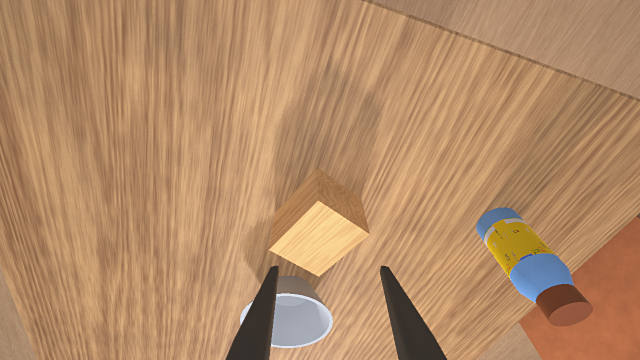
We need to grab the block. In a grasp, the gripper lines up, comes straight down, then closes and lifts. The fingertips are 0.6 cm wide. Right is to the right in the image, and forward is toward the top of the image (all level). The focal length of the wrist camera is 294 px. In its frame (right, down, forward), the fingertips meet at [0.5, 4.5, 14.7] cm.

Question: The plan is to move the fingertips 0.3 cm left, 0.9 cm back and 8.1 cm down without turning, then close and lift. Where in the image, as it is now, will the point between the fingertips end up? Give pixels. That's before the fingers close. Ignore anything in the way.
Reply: [320, 192]

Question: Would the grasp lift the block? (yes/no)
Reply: no

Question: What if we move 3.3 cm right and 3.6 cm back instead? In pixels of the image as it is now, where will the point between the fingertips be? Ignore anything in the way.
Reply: [386, 311]

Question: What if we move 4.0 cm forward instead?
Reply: [331, 205]

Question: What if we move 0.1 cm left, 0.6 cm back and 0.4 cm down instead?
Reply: [328, 269]

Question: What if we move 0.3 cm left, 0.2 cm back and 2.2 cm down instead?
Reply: [322, 241]
